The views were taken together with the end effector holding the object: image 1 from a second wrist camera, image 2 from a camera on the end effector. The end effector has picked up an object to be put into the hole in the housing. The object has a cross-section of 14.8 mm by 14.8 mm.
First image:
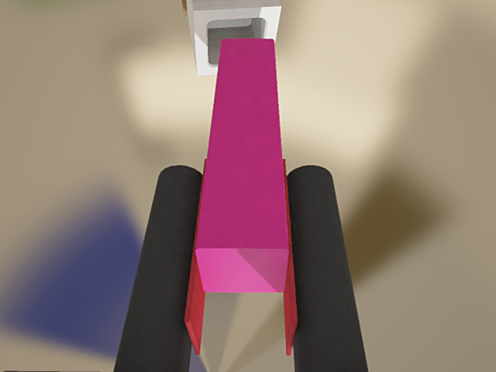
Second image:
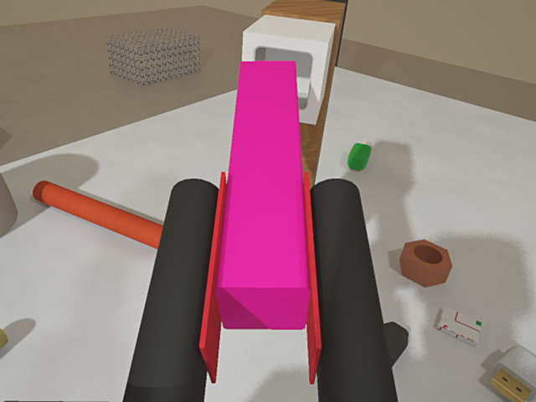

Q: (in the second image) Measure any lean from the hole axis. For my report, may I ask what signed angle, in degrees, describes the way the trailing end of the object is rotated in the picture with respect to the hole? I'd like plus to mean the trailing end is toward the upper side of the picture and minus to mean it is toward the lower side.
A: -15°
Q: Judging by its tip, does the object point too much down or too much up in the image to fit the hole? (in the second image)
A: up
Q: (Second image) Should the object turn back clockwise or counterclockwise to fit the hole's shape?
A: clockwise
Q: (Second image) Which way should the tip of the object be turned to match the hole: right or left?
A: Right
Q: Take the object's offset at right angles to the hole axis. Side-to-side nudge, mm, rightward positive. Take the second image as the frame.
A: 2.2 mm
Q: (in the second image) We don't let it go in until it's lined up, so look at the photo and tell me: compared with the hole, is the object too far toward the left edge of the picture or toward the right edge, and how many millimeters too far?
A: Toward the left edge, 2.2 mm
